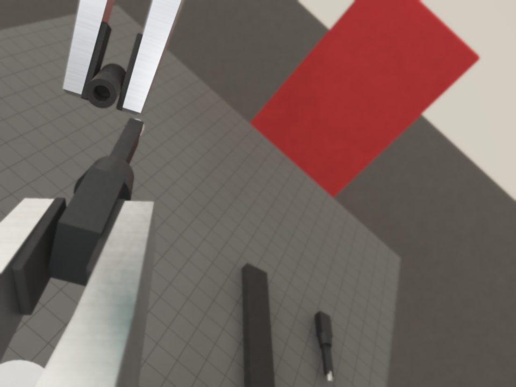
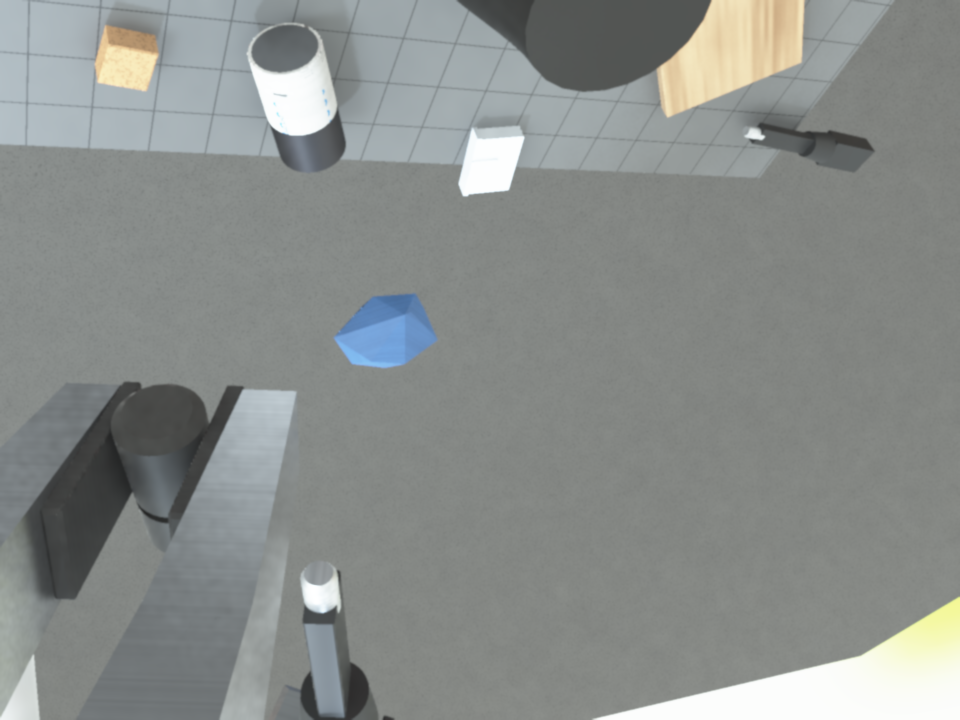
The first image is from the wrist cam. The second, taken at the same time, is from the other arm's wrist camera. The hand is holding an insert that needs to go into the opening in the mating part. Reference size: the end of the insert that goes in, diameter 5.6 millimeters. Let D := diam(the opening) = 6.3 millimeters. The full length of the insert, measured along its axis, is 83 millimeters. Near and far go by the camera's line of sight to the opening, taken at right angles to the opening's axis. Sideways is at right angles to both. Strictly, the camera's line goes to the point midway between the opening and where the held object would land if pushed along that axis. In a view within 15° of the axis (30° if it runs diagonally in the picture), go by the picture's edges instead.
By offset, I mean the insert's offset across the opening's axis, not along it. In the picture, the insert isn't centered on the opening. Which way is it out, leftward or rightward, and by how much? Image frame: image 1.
Rightward, 16 mm
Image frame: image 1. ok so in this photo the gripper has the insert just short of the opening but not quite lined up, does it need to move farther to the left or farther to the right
farther to the left
